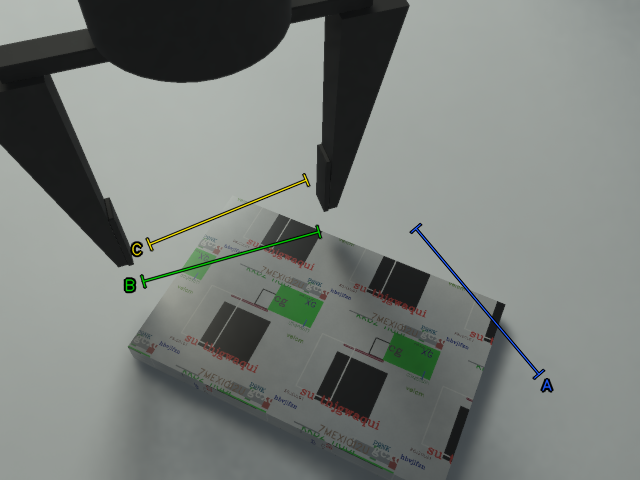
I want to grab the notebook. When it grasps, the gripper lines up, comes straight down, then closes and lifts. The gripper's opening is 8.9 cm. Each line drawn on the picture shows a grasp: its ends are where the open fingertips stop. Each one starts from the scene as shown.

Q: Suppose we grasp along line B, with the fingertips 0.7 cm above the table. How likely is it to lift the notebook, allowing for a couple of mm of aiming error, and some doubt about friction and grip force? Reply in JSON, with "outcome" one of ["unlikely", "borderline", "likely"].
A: {"outcome": "unlikely"}

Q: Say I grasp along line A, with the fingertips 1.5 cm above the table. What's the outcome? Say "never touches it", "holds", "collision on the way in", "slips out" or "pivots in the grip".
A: never touches it

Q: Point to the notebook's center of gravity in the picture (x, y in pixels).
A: (321, 330)
